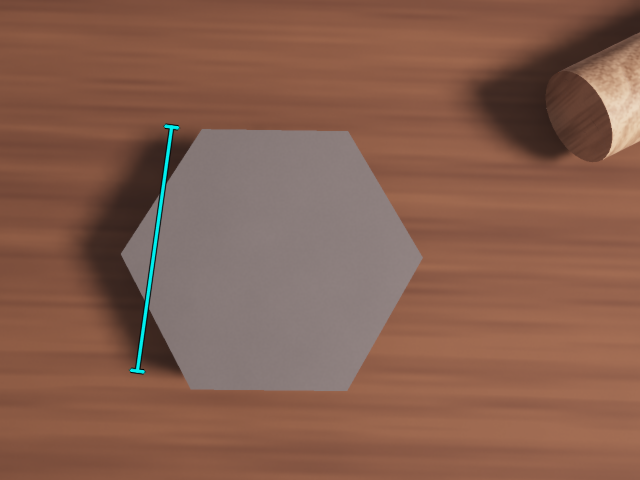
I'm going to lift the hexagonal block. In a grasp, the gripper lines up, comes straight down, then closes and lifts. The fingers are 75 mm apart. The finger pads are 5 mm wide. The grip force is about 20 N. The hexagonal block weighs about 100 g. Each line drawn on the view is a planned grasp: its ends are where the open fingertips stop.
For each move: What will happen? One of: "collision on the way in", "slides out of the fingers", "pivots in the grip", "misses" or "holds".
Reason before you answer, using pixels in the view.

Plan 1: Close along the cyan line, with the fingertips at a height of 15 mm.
Open fingertips: [137, 371] and [171, 126]
Way in: clear.
The fingers overlap it by 7 mm from their tips.
They meet a corner or a slope.
That's too steep for friction to hold.
Answer: slides out of the fingers
